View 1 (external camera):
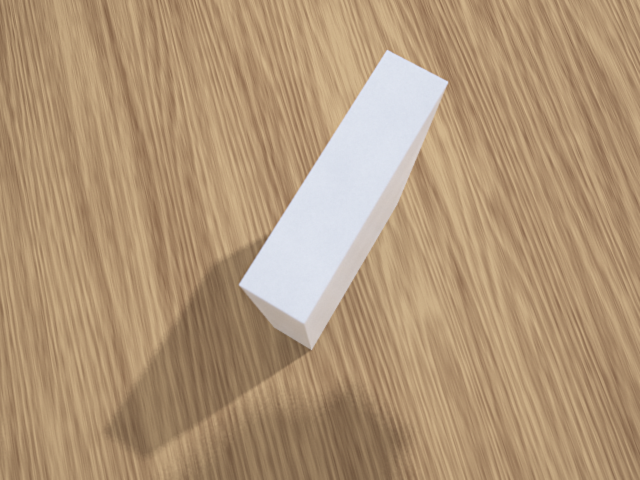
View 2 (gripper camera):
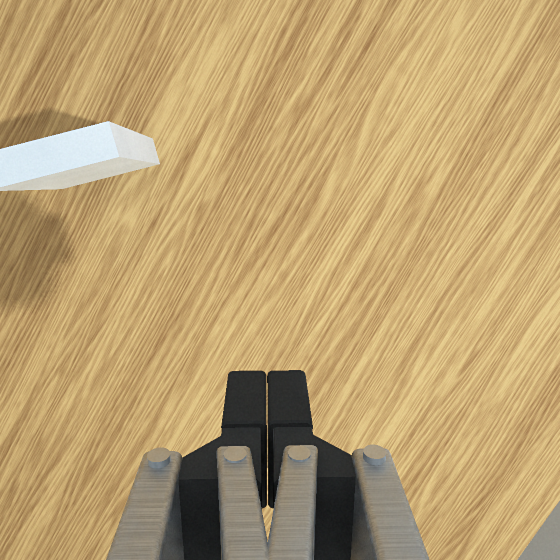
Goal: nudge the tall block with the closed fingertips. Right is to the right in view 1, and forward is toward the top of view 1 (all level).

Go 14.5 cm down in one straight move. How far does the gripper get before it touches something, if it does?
All the way
